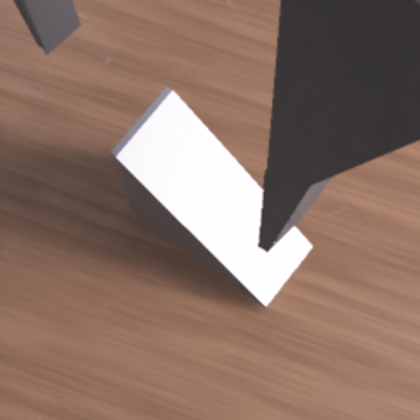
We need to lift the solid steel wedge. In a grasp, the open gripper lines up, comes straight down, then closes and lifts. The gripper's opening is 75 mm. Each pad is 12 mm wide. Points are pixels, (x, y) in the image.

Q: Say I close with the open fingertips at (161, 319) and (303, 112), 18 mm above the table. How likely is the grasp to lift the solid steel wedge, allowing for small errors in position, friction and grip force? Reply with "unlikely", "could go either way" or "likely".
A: could go either way
